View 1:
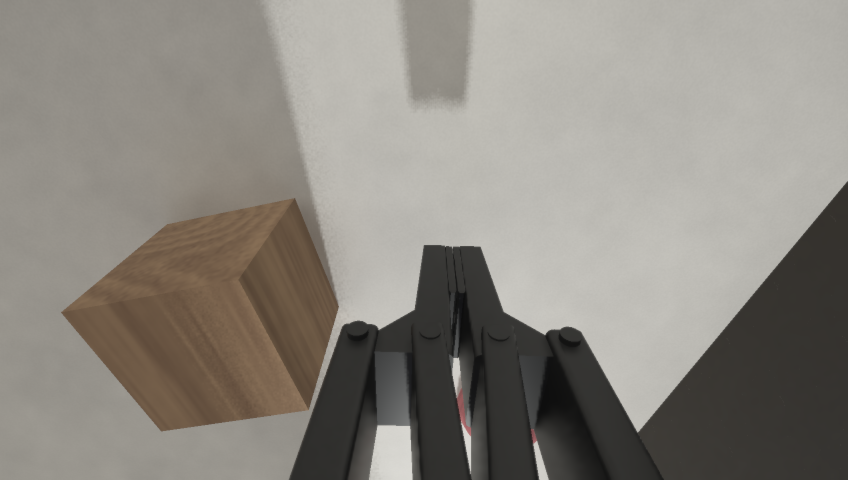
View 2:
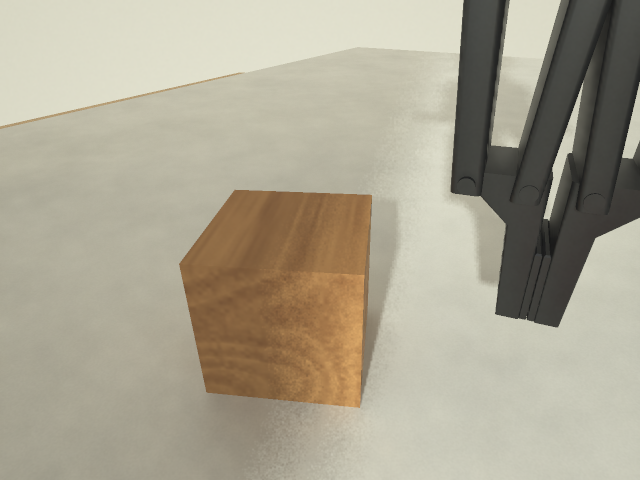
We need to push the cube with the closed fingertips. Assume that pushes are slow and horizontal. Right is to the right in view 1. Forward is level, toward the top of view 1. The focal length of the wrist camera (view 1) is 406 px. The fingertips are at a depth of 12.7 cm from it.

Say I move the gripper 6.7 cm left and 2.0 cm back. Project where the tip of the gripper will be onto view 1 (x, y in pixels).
(250, 327)

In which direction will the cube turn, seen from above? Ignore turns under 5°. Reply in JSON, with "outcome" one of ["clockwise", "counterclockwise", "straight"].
{"outcome": "clockwise"}

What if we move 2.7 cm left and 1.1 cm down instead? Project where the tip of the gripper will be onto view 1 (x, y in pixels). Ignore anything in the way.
(366, 259)

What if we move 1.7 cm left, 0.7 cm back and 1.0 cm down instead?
(397, 277)

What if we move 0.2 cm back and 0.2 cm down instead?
(449, 279)

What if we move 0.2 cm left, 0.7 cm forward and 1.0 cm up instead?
(446, 277)
